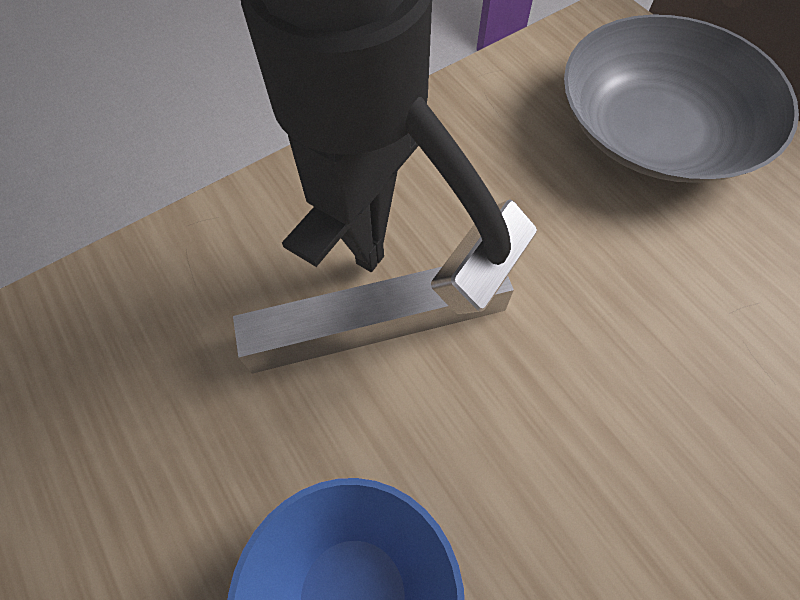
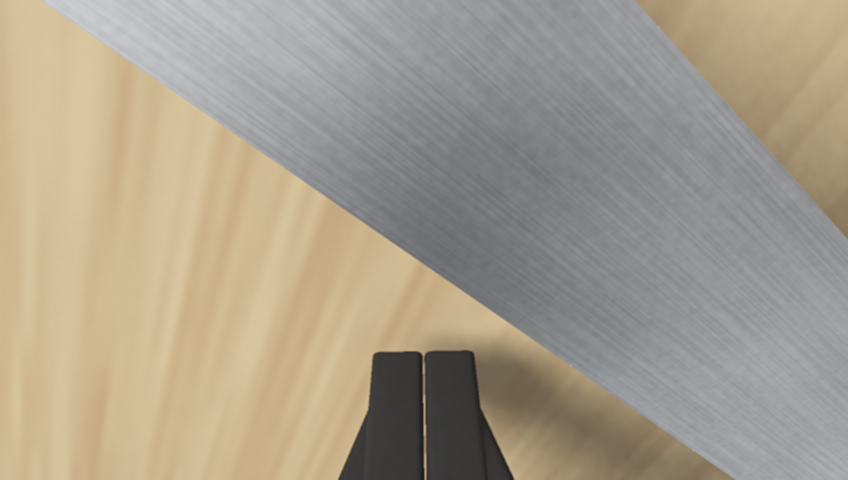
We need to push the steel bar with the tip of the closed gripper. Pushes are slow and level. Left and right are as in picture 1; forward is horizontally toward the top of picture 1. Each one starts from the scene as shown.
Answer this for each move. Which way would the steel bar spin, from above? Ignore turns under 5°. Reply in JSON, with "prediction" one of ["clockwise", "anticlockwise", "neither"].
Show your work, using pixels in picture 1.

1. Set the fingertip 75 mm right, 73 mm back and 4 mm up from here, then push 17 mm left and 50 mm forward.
Center of mass: (375, 313)
Path: (480, 351) to (451, 284)
Looking along the push, its line passes 57 mm right of the center of mass.
Pushing on the right turns it counterclockwise.
Answer: {"prediction": "anticlockwise"}

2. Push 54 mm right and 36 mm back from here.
Center of mass: (375, 313)
Path: (370, 259) to (445, 303)
Looking along the push, its line passes 35 mm left of the center of mass.
Pushing on the left turns it clockwise.
Answer: {"prediction": "clockwise"}

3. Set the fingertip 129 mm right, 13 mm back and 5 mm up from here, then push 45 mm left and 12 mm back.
Center of mass: (375, 313)
Path: (552, 271) to (489, 286)
The line of the push goes through the center of mass.
That leaves almost no lever to turn it.
Answer: {"prediction": "neither"}
